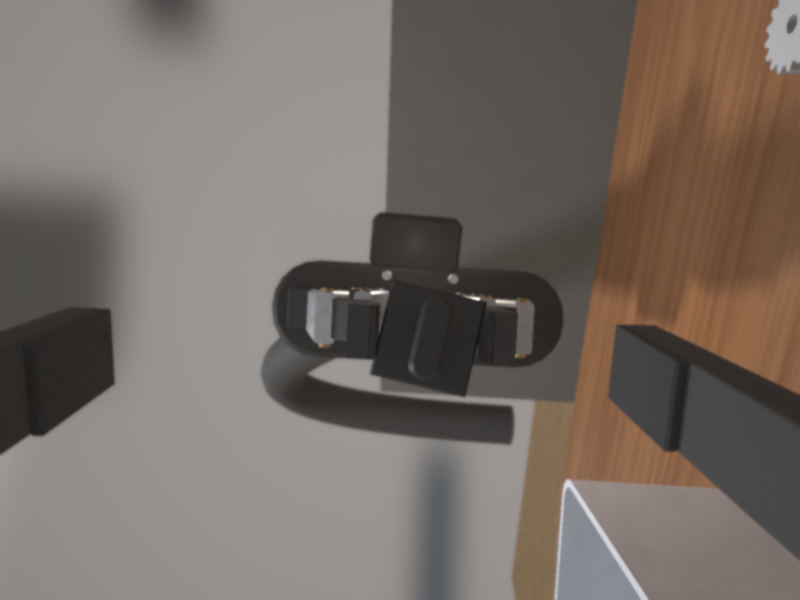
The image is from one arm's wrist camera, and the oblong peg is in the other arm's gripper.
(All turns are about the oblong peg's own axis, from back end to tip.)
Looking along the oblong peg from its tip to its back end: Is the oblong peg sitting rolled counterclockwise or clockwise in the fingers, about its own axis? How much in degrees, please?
10° clockwise
